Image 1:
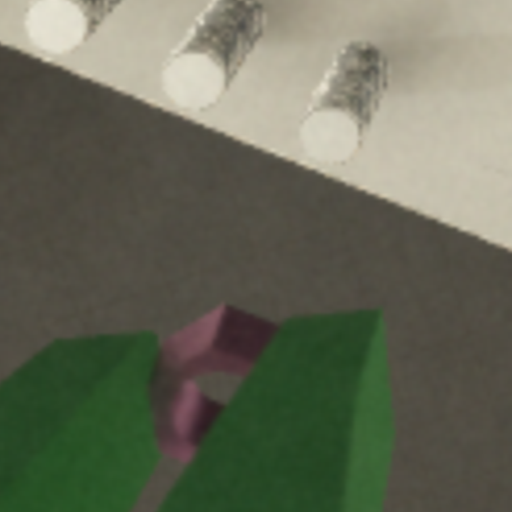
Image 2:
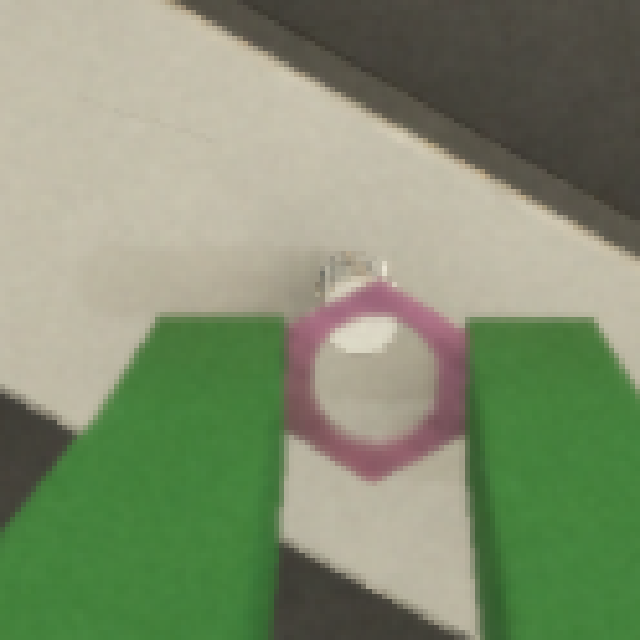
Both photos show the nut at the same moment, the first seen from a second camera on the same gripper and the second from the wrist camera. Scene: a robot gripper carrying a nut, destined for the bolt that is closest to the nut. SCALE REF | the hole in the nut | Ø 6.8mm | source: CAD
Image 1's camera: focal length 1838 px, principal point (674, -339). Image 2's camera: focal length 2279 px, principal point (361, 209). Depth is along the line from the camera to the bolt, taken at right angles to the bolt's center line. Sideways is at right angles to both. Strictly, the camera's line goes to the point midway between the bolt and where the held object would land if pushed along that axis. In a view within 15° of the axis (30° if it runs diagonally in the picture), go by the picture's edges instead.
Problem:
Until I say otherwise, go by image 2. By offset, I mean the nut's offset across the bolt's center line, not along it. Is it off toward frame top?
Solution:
Yes

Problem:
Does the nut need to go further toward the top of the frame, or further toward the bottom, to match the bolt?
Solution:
Further toward the bottom

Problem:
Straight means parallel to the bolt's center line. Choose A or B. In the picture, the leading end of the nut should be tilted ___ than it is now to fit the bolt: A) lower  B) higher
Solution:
B

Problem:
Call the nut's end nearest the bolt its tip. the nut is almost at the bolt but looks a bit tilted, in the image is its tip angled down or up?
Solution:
its tip is angled down.
